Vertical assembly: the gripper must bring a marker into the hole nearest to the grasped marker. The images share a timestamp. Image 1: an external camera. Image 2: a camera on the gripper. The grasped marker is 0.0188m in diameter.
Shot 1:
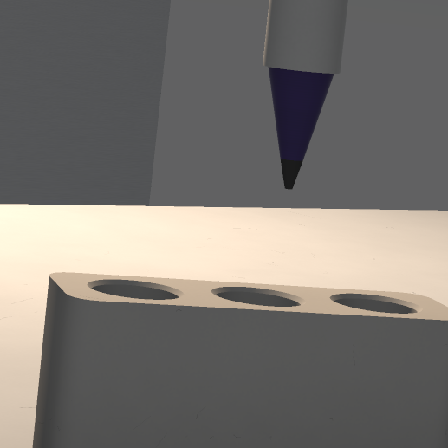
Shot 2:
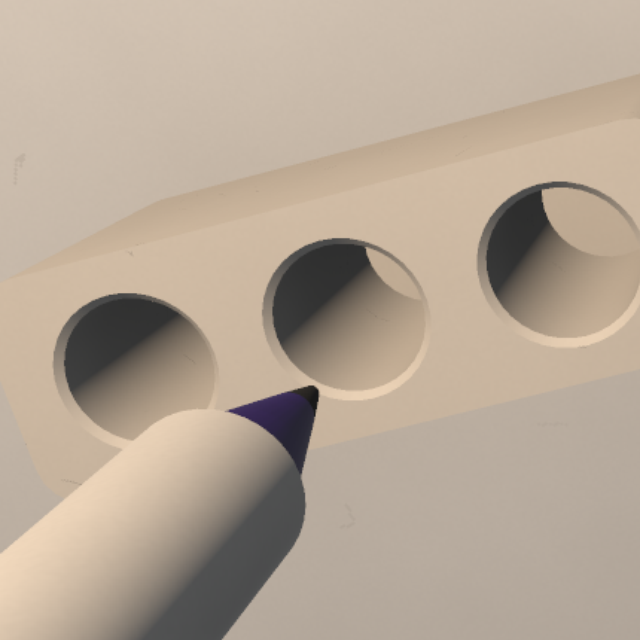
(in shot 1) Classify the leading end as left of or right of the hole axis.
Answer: right
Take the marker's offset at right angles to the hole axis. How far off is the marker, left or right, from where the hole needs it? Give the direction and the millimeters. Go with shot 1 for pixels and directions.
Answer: 4.2 mm right
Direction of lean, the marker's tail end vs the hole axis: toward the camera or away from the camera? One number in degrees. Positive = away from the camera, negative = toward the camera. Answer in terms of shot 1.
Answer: 0
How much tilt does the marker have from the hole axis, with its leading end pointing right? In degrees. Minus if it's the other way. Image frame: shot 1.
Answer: 1
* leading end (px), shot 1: (288, 188)
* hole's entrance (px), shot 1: (258, 296)
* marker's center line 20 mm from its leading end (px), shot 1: (297, 107)
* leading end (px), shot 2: (311, 392)
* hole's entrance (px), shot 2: (346, 320)
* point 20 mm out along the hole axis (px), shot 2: (297, 368)
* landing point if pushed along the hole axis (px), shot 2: (376, 323)
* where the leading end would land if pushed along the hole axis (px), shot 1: (275, 298)
